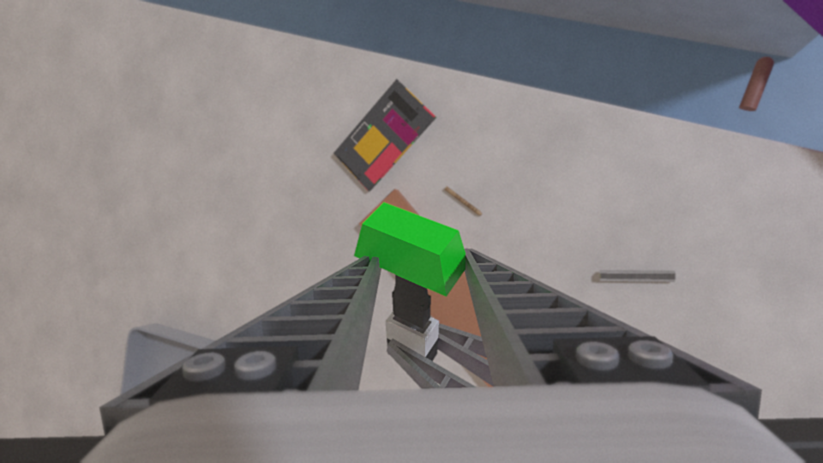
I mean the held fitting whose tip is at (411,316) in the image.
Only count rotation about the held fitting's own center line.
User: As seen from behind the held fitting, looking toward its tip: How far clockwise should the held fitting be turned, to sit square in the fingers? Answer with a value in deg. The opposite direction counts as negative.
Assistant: -31

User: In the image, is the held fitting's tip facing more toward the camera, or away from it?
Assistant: Away
